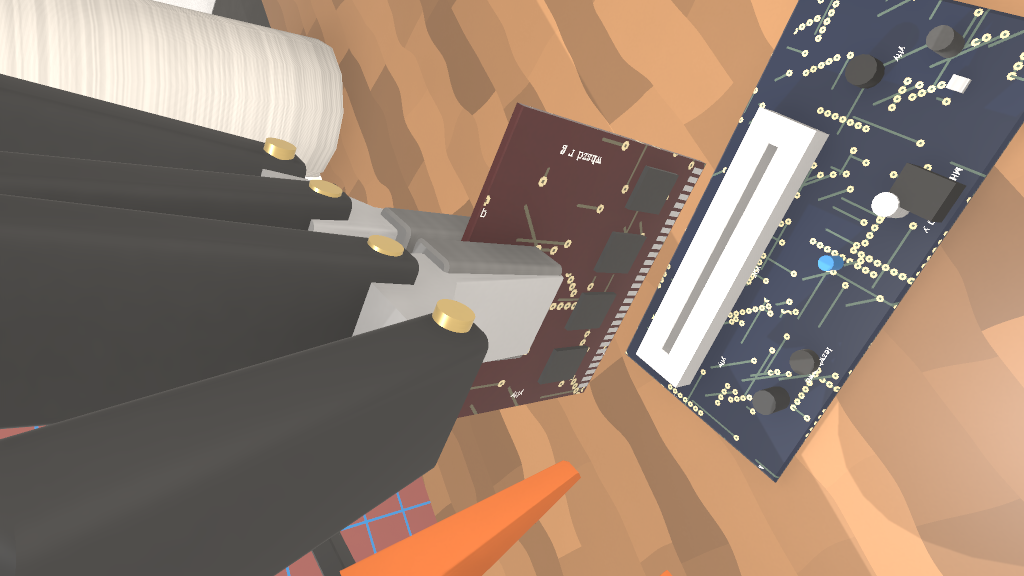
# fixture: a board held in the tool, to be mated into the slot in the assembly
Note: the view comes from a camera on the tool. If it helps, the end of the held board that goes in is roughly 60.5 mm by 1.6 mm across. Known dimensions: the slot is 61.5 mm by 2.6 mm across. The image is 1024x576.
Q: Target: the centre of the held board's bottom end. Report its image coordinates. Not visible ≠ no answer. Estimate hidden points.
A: (638, 284)

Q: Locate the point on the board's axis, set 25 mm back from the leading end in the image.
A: (571, 284)

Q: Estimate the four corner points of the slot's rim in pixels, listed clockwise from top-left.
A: (768, 143), (777, 147), (668, 354), (661, 348)

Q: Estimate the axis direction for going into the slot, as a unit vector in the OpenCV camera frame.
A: [0.75, -0.04, 0.66]

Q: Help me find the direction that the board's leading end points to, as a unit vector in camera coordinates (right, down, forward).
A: [0.68, 0.00, 0.73]

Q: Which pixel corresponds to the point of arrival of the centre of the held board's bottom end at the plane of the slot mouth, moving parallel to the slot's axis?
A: (715, 280)

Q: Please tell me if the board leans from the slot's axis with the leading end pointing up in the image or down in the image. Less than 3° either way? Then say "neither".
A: neither

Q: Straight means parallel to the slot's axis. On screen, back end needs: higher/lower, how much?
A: Lower, 2°

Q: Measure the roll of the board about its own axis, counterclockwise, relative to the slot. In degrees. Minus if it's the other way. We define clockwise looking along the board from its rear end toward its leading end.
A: 0

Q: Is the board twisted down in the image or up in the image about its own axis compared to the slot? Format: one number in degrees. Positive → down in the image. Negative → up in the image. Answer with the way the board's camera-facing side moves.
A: 0

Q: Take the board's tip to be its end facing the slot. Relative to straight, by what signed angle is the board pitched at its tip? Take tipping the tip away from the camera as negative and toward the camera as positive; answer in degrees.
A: -6°

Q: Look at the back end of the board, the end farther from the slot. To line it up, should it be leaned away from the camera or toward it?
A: Away
